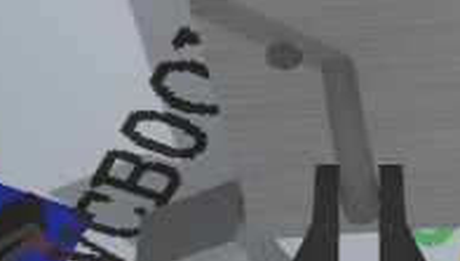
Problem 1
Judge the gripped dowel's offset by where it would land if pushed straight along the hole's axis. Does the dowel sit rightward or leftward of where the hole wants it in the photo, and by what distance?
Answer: Rightward, 7.6 mm
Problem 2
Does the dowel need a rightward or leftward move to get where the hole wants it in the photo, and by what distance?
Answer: Leftward, 7.6 mm
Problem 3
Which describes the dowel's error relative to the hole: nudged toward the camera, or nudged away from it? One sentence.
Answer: It's nudged away from the camera.
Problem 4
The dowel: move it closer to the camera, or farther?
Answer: Closer
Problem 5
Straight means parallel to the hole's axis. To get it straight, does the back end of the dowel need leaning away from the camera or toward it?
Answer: Away from the camera
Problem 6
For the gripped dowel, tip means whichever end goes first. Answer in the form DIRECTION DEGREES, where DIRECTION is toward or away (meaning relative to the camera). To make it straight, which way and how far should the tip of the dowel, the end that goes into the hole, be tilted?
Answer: toward 7
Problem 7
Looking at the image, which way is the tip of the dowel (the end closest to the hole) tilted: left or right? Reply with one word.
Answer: left
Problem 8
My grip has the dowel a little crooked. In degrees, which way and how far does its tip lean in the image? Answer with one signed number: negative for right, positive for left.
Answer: 6°
